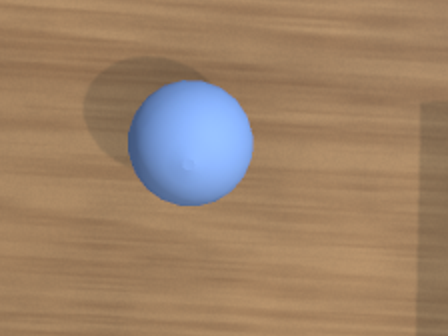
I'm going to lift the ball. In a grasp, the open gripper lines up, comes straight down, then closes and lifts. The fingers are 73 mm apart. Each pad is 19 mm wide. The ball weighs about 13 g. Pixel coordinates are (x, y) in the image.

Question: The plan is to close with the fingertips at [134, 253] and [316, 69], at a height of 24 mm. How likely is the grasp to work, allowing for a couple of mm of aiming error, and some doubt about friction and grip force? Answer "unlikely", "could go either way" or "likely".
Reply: could go either way
